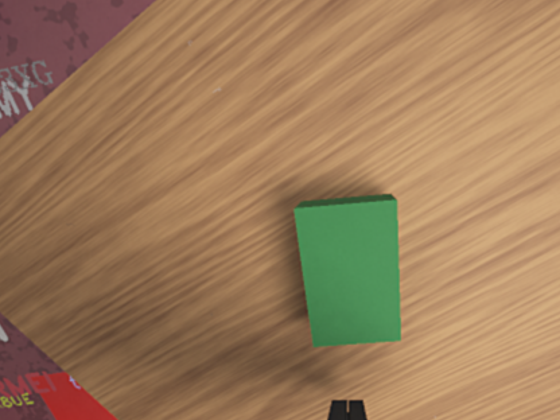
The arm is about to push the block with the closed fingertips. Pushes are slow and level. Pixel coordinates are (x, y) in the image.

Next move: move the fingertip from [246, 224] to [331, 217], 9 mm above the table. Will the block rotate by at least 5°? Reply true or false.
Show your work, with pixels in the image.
In the image, it goes mostly right.
The center of mass is at [351, 271].
The push's line passes above the center of mass.
Pushing right, above the center of mass, turns it clockwise.
Answer: true
